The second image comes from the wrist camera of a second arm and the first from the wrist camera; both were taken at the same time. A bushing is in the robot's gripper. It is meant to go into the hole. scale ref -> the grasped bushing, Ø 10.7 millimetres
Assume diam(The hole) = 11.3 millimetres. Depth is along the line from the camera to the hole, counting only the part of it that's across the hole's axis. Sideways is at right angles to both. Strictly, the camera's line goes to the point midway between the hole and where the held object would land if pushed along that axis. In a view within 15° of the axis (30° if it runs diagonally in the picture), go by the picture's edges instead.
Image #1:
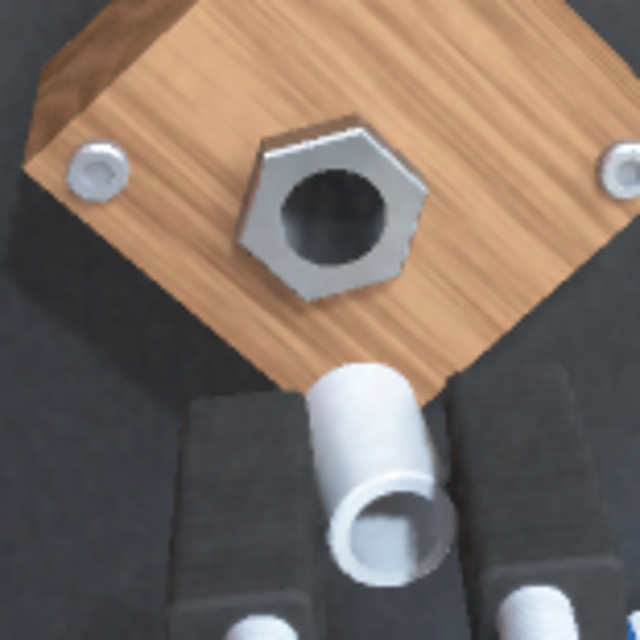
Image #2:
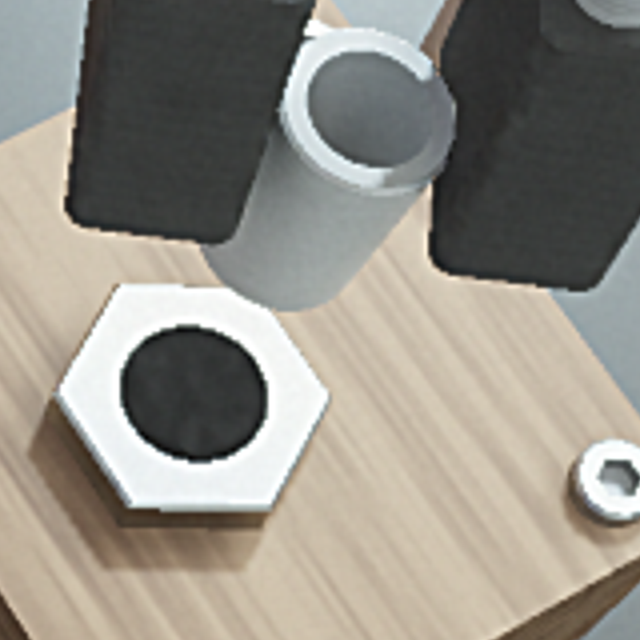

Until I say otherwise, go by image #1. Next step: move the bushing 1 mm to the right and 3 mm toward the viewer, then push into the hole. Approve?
Not yet. Swing the bushing's rear end 5° to the left, pivoting on its leading end. Then make that move, and guide it straight in.
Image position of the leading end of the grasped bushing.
(357, 416)
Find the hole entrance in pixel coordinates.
(333, 218)
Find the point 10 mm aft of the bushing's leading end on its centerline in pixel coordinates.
(380, 485)
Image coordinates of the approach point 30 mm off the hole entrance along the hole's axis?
(364, 377)
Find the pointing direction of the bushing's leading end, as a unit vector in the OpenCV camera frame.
[-0.21, -0.28, 0.94]
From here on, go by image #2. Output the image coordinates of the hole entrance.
(194, 393)
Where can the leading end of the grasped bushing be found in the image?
(278, 233)
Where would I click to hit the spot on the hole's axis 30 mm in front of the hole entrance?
(294, 195)
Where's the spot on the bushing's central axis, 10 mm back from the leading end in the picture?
(334, 158)
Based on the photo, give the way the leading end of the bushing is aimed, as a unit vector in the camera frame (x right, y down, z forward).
[-0.14, 0.32, 0.94]
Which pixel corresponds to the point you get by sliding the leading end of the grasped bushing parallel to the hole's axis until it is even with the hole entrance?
(176, 432)
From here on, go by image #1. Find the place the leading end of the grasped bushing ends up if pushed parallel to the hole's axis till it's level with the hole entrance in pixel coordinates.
(327, 247)
